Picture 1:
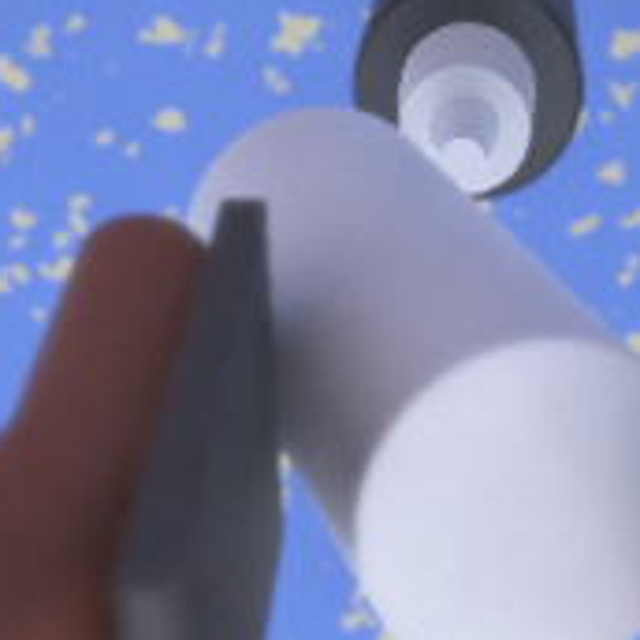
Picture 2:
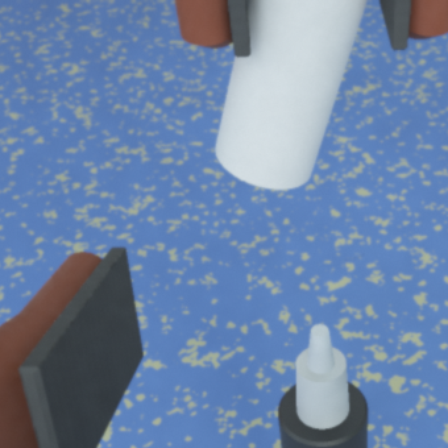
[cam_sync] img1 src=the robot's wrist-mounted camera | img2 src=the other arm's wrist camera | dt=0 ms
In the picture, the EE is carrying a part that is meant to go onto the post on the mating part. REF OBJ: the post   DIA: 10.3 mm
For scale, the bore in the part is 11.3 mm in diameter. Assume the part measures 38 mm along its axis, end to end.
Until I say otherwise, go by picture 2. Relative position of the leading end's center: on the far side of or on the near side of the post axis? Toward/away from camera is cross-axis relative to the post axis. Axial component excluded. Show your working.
Picture 2: leading end at [263, 161], post at [319, 330]
Picture 1: leading end at [317, 238], post at [462, 160]
Let g be the gap along the axis, d the offset away from picture 2's camera, and s the offset to the right in picture 2
s ≈ -7.1 mm
In picture 2 it looks 25.6 mm out along the axis: 0.71 g + 0.7 d + 0.03 s = 25.6
In picture 1 it looks 4.8 mm out along the axis: 0.25 g - 0.97 d - 0.07 s = 4.8
Solving: g = 32.5 mm, d = 3.9 mm
So: Far side

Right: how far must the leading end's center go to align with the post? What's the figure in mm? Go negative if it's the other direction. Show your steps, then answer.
Leading end at [263, 161], post at [319, 330]
Gap along the axis ≈ 32.5 mm
Pushed straight on, it lands at [278, 318]
Its miss has a component of 40.1 px left
Scale that way ≈ 5.65 px/mm
Offset = 40.1 / 5.65 = 7.1 mm
So: 7.1

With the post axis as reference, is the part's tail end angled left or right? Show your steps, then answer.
Leading end at [263, 161]
20 mm back along its center line: [297, 35]
If it were straight, that would be at [251, 28]
The difference has a component of 45.9 px right
At about 7.64 px/mm, that's 45.9 / 7.64 = 6.0 mm
Its tail end leans asin(6.0 / 20) = 17° that way, so its leading end points left
So: Right
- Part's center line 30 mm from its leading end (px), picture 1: [478, 442]
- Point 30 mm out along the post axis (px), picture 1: [450, 295]
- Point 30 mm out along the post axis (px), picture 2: [313, 187]
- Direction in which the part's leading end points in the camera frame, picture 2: [-0.31, 0.70, 0.64]
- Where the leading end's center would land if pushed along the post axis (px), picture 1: [356, 101]
